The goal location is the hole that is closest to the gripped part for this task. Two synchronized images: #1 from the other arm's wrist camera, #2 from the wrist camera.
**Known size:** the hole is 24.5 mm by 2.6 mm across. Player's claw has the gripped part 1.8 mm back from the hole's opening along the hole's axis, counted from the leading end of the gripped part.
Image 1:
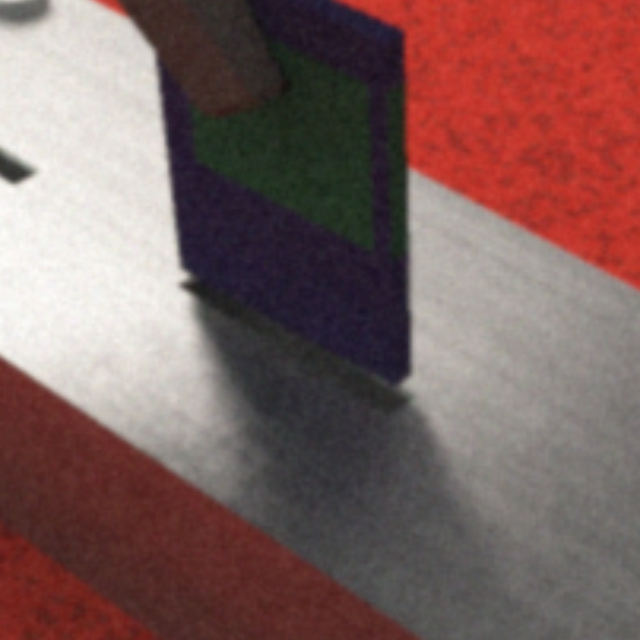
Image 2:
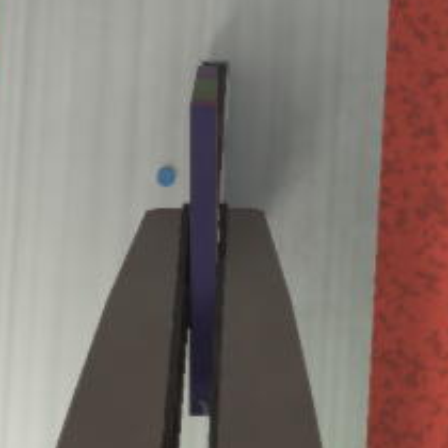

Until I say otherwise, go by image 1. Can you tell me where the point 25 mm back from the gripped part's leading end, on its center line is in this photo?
(274, 61)

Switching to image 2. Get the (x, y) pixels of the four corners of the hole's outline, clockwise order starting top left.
(202, 62), (227, 63), (214, 296), (189, 294)

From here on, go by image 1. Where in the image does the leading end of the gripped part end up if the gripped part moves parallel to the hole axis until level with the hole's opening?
(293, 339)

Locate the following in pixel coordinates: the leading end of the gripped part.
(292, 322)

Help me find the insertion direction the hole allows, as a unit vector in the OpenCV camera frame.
[0.02, 0.71, 0.70]

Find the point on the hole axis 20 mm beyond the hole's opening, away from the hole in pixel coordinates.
(282, 131)

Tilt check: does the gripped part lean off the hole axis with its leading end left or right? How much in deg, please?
right, 1°

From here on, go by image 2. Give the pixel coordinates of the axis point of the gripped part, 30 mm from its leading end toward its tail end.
(203, 254)

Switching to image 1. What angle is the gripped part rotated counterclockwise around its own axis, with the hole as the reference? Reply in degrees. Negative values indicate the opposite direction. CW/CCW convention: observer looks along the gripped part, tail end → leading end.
3

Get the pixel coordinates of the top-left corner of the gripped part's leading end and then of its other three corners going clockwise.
(179, 270), (197, 258), (412, 376), (395, 390)

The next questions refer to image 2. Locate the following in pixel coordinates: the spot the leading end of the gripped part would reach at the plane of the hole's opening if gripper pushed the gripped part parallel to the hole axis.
(208, 177)

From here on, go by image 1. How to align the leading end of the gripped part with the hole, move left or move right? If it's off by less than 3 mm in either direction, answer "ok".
ok

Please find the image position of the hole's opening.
(292, 338)

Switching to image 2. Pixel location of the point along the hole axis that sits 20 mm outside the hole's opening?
(196, 225)

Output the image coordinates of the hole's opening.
(208, 178)

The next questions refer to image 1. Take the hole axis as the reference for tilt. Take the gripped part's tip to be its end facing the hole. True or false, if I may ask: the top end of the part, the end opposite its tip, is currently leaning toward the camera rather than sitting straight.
True

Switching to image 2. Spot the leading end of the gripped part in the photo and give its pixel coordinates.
(207, 181)

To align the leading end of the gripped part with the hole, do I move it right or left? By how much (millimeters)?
0.0 mm
